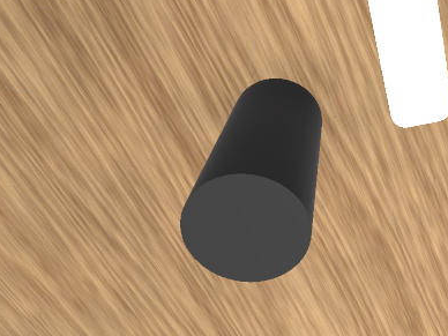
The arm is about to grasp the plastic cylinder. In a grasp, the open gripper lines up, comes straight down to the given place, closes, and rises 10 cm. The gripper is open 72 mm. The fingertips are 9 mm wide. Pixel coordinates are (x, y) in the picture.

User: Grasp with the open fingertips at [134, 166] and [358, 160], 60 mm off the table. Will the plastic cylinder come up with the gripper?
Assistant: Yes
